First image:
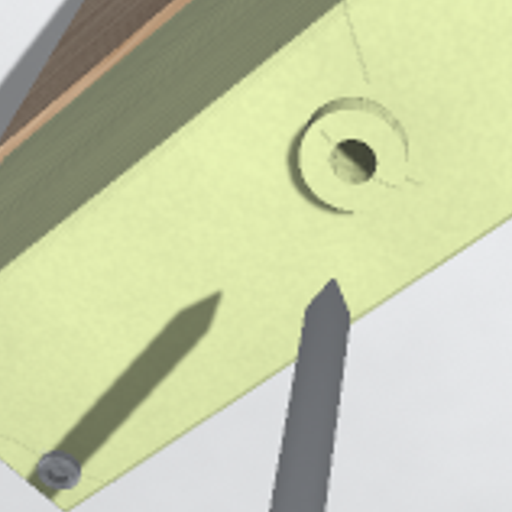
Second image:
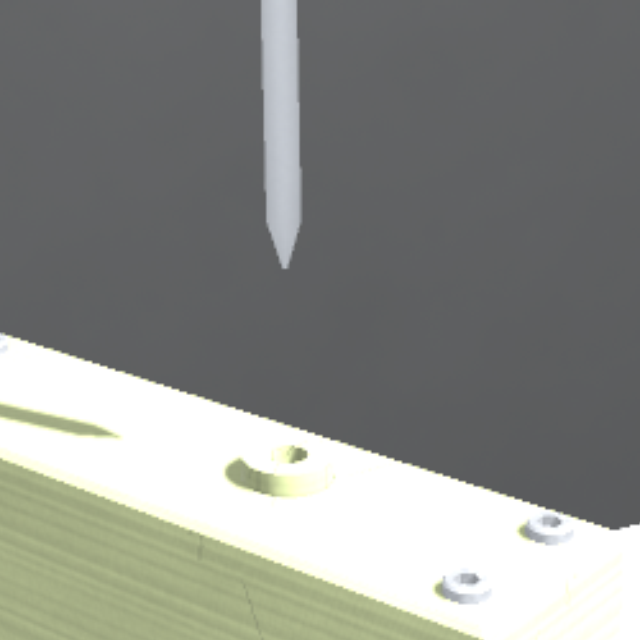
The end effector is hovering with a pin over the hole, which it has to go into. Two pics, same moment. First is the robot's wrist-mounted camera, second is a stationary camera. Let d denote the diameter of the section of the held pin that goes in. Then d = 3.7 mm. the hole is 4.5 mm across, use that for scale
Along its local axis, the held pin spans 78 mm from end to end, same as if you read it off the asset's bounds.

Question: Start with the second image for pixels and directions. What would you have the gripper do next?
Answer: It's lined up and straight, so slide it straight in.
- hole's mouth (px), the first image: (353, 161)
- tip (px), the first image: (333, 281)
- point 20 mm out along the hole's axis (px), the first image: (335, 267)
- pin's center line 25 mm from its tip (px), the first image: (304, 464)
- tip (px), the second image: (284, 268)
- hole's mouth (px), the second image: (287, 454)
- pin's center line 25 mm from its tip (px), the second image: (279, 46)
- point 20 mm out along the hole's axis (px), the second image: (284, 288)
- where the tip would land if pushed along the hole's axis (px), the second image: (288, 454)
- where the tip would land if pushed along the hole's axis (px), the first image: (353, 160)
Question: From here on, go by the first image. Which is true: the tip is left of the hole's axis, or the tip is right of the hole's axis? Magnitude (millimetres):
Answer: 0.0 mm
